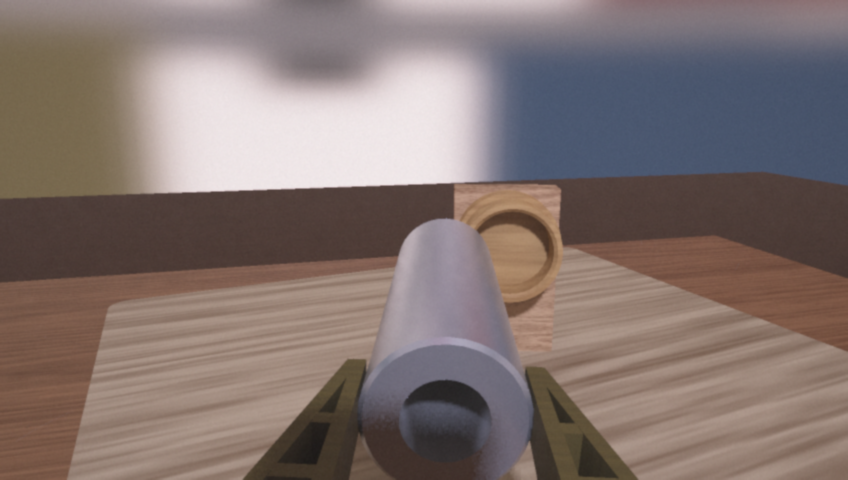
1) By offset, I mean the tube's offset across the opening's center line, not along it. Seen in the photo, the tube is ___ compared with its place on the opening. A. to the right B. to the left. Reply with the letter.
B
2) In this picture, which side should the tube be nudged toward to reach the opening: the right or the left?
It should be nudged toward the right.
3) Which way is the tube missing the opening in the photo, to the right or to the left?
It's missing it to the left.
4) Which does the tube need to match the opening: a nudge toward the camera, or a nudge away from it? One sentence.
It needs a nudge away from the camera.
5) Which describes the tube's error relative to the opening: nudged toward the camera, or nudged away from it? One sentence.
It's nudged toward the camera.
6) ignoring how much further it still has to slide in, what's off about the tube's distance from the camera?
it's too close
